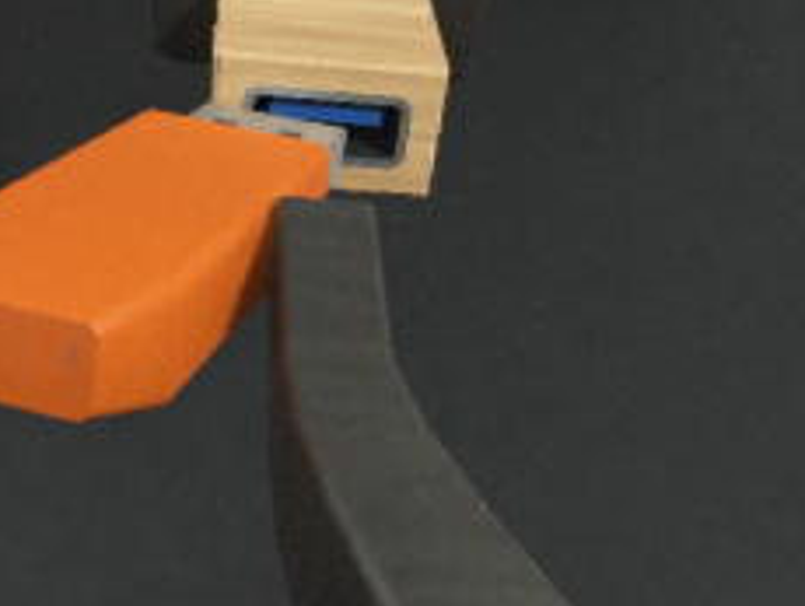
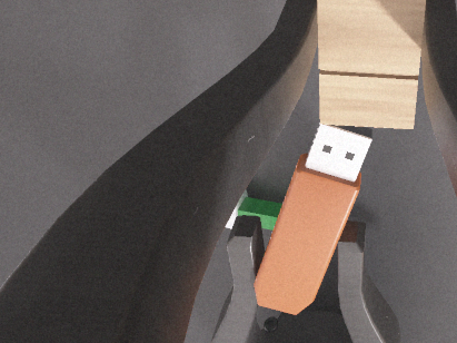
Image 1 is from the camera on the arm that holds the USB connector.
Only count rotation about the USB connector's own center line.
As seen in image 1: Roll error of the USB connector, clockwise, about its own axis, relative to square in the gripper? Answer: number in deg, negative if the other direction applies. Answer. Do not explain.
2
